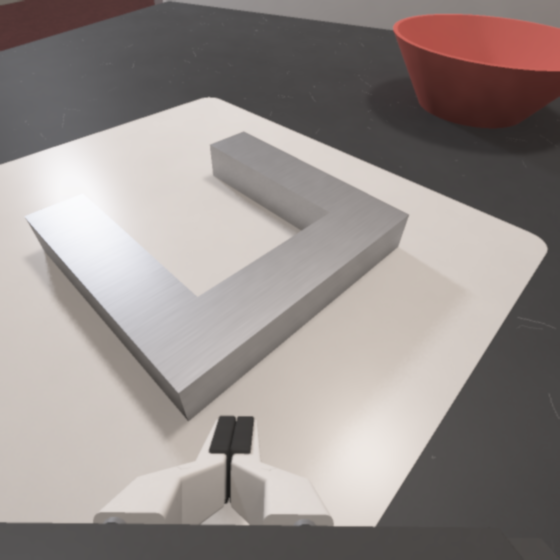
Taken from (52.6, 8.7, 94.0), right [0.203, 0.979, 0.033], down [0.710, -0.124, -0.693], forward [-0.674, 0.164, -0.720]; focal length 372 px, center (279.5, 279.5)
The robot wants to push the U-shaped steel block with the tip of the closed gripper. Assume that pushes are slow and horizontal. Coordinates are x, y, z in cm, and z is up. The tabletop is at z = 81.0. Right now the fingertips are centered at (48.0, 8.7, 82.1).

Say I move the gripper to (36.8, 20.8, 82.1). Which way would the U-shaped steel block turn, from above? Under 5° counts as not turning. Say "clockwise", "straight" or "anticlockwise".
straight
